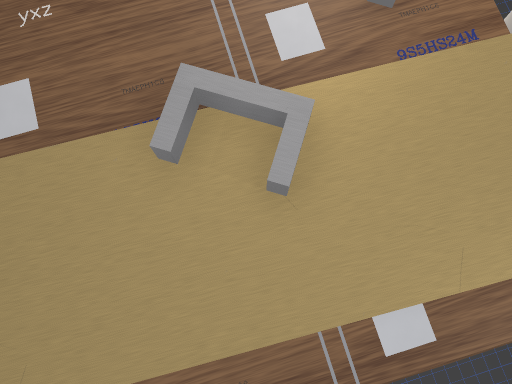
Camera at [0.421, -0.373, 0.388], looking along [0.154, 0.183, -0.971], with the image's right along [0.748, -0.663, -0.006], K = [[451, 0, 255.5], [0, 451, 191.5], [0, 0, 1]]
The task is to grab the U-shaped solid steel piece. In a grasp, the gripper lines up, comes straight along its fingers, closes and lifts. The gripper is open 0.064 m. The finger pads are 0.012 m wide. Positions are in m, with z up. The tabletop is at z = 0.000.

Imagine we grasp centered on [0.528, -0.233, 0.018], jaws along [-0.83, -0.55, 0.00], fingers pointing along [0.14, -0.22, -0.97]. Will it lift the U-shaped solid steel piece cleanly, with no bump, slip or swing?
Yes.

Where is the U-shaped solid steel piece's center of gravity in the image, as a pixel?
[237, 119]
